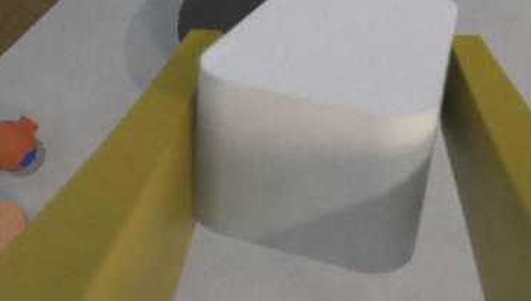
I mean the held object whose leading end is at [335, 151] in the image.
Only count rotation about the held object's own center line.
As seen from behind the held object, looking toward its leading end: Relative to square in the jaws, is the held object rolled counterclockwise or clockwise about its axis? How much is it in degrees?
clockwise, 14 degrees

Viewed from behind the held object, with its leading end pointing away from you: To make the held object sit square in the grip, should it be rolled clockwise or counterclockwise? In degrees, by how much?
counterclockwise, 14 degrees

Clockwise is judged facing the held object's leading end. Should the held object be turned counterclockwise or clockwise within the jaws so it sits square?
clockwise

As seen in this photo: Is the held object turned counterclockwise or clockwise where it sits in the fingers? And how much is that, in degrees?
clockwise, 14 degrees
